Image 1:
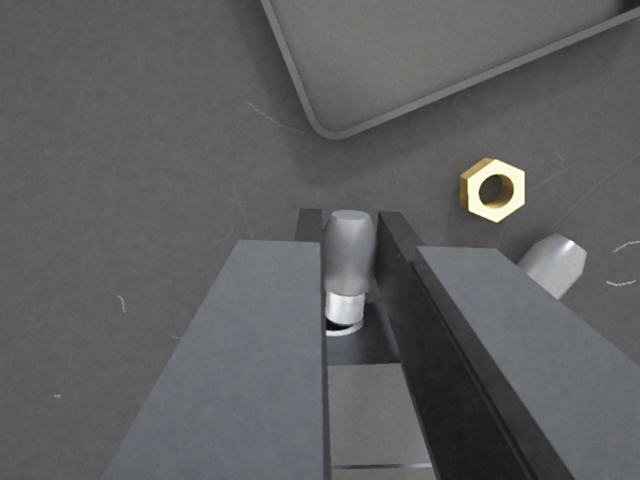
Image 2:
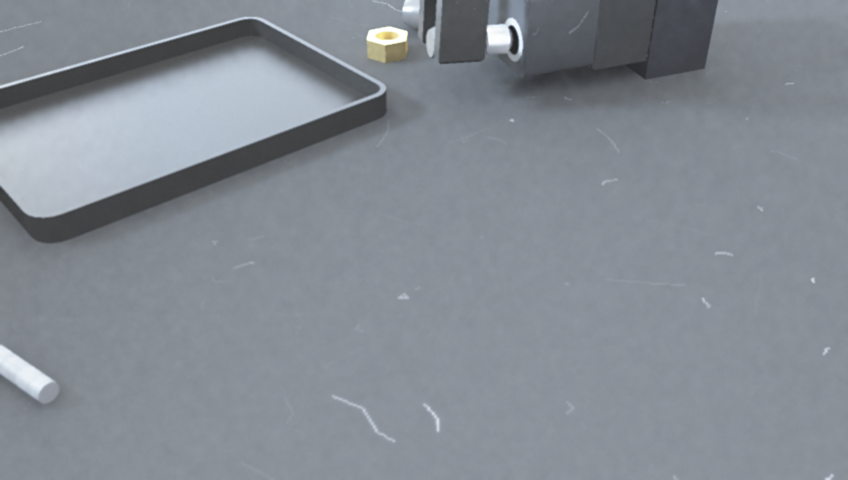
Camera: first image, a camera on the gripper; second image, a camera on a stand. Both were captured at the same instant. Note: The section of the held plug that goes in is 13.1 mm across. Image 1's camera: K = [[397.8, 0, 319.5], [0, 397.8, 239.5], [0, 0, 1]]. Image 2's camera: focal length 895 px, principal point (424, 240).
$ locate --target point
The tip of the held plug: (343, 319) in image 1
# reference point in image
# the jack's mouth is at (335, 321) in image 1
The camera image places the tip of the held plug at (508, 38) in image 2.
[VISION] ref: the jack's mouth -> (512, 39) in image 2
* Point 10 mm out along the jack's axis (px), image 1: (334, 295)
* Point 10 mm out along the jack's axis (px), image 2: (493, 43)
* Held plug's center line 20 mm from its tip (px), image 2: (467, 41)
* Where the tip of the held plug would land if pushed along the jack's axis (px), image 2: (509, 38)
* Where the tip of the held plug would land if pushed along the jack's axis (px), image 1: (343, 320)
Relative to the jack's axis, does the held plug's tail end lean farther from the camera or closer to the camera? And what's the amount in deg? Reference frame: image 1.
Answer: 3.2° closer
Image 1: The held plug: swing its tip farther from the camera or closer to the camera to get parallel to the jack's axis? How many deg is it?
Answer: 3.2° closer
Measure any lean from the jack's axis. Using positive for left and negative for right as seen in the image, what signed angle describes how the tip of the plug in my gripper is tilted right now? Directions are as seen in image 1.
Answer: 5.5°
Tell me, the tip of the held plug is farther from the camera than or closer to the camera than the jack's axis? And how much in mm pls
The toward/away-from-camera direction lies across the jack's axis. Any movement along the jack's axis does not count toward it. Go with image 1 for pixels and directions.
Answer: 1 mm farther
